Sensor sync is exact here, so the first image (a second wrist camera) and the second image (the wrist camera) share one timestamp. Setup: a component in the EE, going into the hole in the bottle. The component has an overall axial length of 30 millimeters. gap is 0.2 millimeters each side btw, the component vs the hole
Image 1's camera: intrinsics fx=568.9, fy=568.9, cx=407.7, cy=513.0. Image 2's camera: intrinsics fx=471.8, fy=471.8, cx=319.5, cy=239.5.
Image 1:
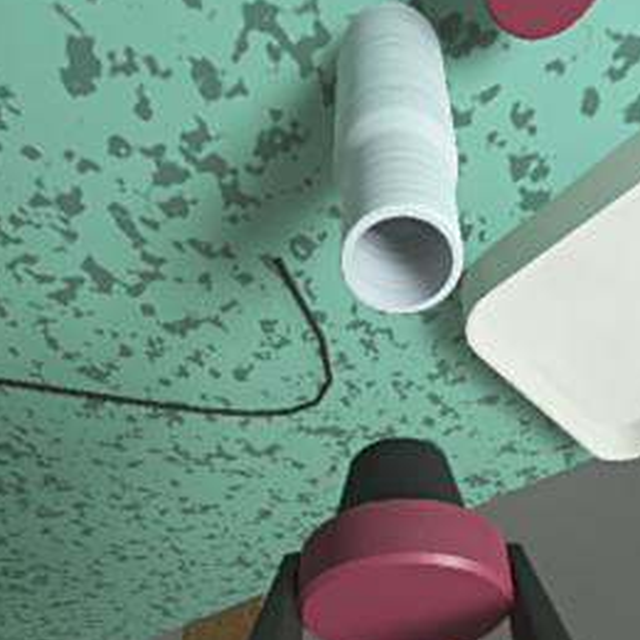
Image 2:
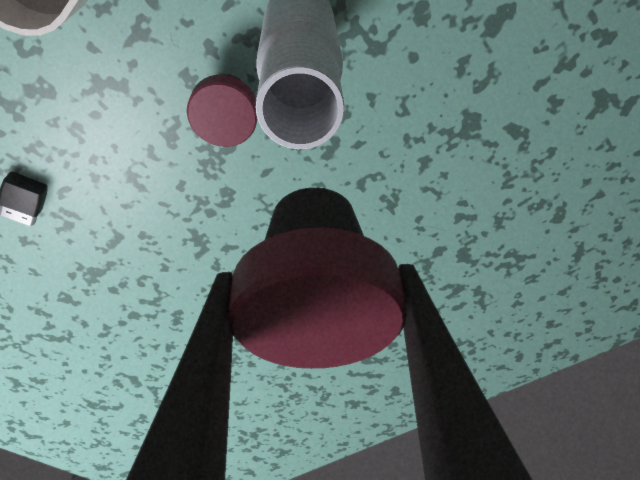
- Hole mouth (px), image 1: (401, 265)
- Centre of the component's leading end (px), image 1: (399, 472)
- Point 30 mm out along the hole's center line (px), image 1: (407, 357)
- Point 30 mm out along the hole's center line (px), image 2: (300, 157)
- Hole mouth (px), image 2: (300, 110)
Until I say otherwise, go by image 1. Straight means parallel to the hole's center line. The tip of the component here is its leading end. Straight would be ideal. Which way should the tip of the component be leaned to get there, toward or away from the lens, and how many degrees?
Toward the lens, 7°
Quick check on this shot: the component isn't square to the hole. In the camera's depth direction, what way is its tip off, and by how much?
Away from the camera, 7°
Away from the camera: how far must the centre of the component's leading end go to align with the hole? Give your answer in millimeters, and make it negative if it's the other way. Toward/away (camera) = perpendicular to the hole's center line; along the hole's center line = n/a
-1
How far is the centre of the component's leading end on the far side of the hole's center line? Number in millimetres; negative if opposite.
1
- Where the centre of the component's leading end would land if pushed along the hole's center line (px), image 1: (390, 268)
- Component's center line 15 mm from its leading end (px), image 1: (402, 539)
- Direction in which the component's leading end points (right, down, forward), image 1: [-0.04, -0.80, 0.60]
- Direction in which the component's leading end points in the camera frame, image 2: [-0.04, -0.73, 0.68]
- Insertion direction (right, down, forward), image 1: [-0.04, -0.87, 0.50]
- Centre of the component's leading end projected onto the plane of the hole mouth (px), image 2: (308, 108)
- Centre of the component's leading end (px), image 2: (313, 218)
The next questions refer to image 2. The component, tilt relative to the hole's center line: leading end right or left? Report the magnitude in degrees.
0°
